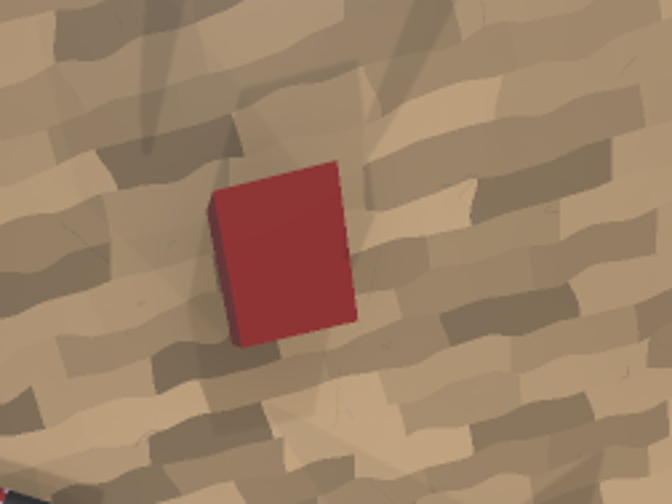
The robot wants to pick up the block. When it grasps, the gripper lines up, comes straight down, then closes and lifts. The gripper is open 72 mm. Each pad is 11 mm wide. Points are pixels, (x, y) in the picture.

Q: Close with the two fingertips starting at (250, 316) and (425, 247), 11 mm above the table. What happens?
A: A finger hits the block on the way in.
